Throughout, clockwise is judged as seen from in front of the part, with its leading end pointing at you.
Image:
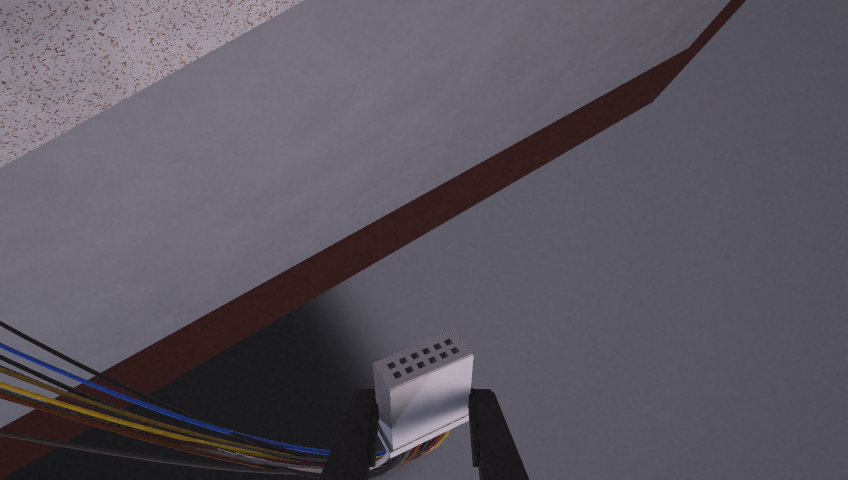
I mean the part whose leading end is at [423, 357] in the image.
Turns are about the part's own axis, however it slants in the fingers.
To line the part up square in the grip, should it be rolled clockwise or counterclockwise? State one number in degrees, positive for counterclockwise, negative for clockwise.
-29
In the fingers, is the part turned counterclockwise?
yes
